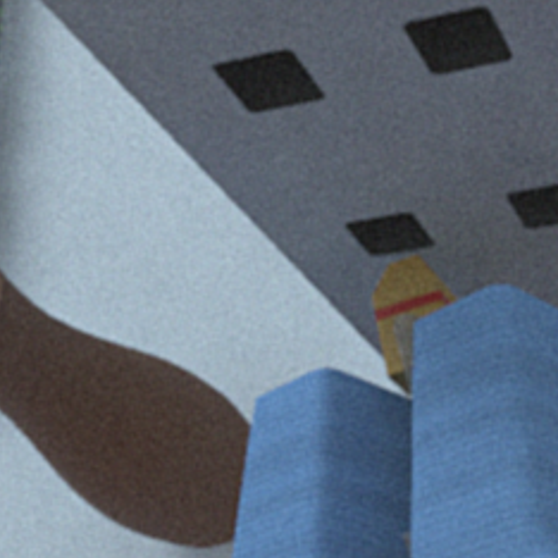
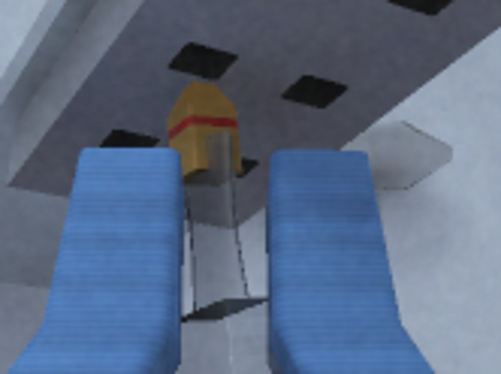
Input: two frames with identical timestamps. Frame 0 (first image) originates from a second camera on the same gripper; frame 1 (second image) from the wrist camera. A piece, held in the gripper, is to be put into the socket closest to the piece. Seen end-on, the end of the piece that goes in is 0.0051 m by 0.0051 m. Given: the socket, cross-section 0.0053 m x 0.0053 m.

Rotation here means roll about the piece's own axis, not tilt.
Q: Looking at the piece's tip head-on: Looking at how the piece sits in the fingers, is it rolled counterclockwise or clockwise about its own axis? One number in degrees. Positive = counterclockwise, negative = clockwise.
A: 27
